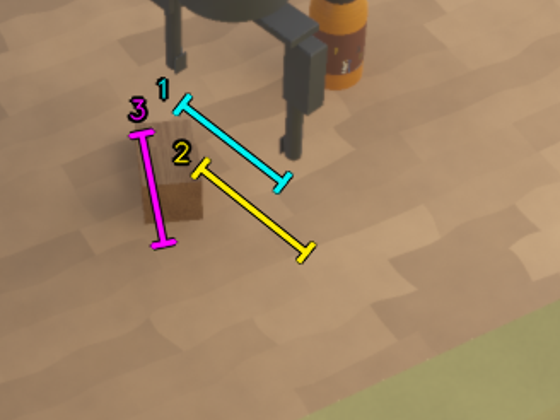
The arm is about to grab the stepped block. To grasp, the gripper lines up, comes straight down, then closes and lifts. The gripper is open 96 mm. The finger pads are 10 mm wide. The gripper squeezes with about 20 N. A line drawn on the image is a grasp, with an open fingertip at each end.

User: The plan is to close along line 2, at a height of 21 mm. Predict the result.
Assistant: A finger hits the stepped block on the way in.
